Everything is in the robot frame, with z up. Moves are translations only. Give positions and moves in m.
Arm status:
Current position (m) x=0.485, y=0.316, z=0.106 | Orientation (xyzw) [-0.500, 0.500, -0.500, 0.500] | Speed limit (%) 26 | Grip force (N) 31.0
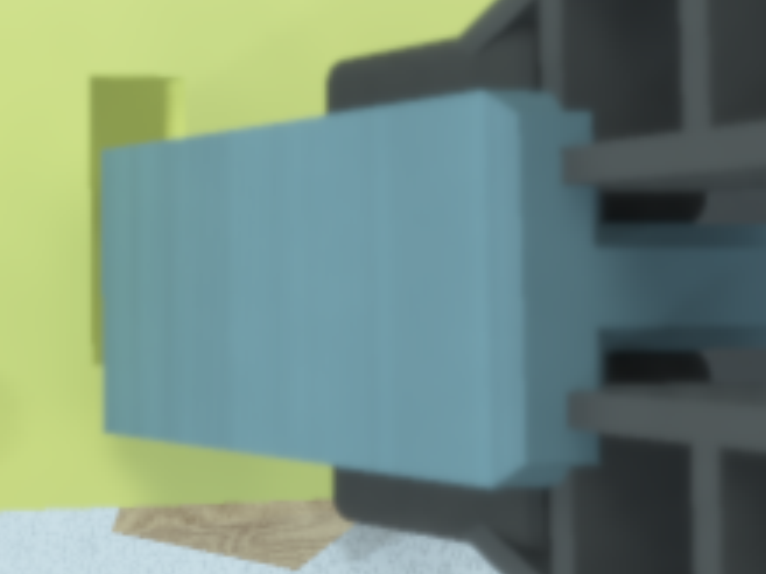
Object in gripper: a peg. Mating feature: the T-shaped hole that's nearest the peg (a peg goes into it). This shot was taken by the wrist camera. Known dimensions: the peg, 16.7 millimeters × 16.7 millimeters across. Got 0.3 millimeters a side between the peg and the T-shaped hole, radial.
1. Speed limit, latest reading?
26%
